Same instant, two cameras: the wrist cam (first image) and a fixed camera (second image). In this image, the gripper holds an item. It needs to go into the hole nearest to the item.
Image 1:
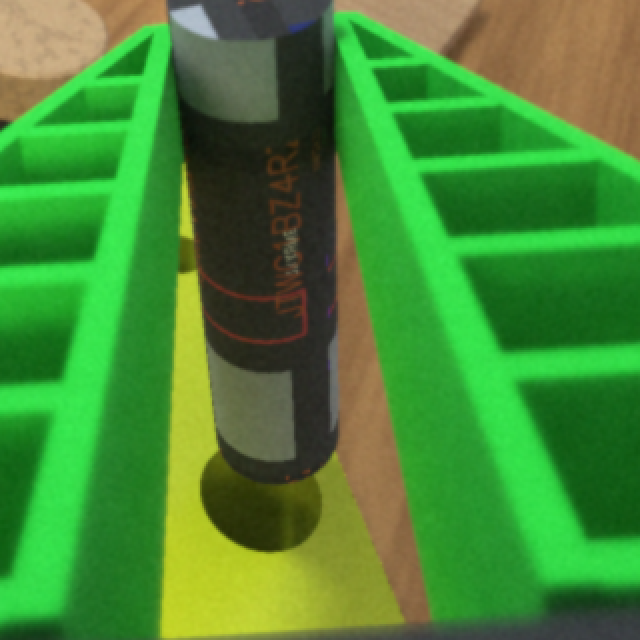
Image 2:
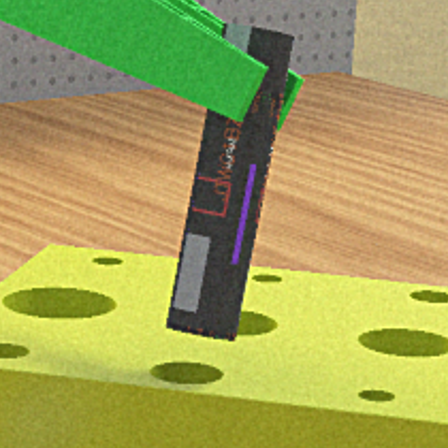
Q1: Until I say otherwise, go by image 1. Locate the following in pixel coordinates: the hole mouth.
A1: [261, 493]
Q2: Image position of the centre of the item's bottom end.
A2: [277, 430]
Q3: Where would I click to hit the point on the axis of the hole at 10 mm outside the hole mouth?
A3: [274, 460]
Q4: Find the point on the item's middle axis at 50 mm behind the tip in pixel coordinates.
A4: [263, 214]
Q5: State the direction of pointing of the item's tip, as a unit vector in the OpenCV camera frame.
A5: [0.06, 0.80, 0.60]
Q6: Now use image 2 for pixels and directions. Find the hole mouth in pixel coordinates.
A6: [186, 372]
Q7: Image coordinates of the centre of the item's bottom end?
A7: [200, 333]
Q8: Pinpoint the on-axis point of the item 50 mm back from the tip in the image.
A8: [233, 162]
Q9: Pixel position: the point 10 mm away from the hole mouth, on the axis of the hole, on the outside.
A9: [188, 340]
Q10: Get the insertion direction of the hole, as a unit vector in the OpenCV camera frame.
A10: [-0.04, 0.93, 0.35]
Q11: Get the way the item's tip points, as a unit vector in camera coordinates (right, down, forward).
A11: [-0.19, 0.97, 0.13]
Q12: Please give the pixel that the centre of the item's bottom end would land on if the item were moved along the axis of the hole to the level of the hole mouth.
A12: [198, 375]
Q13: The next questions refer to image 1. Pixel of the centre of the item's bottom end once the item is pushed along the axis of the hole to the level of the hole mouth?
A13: [261, 474]
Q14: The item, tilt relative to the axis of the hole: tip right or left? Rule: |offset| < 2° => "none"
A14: right
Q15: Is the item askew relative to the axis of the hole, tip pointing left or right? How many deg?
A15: right, 15°
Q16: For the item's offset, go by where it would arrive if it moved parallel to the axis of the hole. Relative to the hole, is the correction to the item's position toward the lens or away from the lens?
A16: Toward the lens
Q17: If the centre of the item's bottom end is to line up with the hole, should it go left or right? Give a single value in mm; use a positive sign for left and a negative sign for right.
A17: -1.3
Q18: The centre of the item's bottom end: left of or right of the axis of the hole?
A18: left
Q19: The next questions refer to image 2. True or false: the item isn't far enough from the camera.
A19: True
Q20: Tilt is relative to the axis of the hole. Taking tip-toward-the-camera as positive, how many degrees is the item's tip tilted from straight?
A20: 13 degrees
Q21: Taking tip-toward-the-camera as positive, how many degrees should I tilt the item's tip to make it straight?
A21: -13 degrees
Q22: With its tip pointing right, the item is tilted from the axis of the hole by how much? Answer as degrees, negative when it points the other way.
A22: -8
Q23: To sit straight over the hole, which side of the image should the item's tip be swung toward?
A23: Right
